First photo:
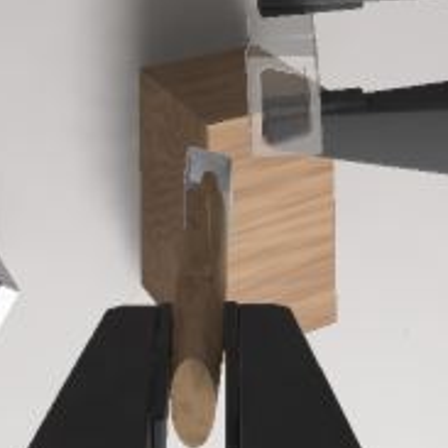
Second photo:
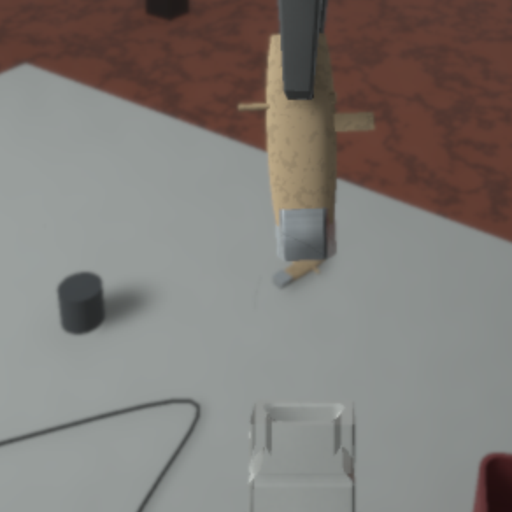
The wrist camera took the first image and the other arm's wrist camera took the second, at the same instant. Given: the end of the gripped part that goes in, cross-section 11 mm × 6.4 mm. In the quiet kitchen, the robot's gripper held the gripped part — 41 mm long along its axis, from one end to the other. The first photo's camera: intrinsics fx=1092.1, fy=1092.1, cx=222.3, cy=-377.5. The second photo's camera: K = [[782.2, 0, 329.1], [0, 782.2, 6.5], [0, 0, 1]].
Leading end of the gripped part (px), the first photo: (210, 181)
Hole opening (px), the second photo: (303, 411)
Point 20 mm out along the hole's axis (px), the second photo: (304, 282)
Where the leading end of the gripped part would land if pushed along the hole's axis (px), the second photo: (304, 390)
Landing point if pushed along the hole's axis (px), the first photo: (217, 108)
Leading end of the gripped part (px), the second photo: (306, 258)
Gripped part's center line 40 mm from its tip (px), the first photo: (193, 398)
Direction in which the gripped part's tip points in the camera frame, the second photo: [0.04, 0.99, -0.17]
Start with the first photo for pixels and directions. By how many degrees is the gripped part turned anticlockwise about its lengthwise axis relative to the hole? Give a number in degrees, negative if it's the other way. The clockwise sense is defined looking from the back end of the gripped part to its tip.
-2.5
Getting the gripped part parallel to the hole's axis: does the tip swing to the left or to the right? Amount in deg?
Right, 0.3°
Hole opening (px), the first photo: (284, 106)
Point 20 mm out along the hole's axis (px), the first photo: (286, 170)
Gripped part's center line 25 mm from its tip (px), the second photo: (301, 118)
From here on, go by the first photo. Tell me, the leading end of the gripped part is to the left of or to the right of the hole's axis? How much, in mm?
Left, 11.0 mm
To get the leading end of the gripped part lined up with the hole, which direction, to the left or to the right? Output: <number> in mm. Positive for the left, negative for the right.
-11.0
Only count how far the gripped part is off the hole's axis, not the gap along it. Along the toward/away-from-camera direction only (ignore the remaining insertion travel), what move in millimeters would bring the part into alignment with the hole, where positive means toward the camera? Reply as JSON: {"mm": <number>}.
{"mm": 0.9}
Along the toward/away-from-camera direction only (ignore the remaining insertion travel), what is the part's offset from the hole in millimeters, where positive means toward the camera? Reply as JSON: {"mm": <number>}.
{"mm": -0.9}
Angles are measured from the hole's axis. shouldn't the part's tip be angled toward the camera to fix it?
no
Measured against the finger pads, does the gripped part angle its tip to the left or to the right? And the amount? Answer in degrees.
Right, 2.2°
